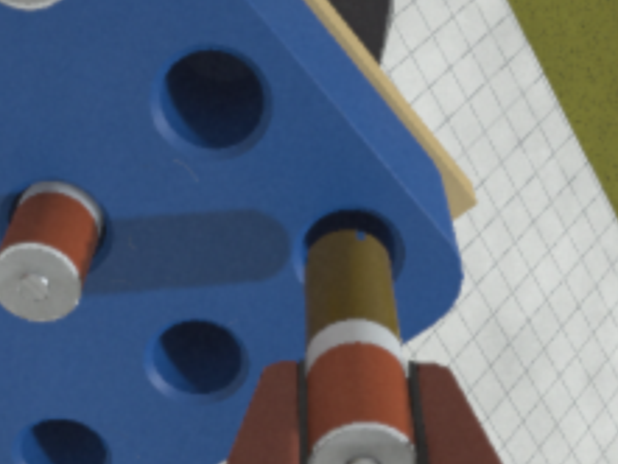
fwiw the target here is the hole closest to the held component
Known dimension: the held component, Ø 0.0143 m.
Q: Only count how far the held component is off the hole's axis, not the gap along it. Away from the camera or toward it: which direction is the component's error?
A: Toward the camera.
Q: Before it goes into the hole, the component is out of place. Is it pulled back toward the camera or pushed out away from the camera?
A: Pulled back
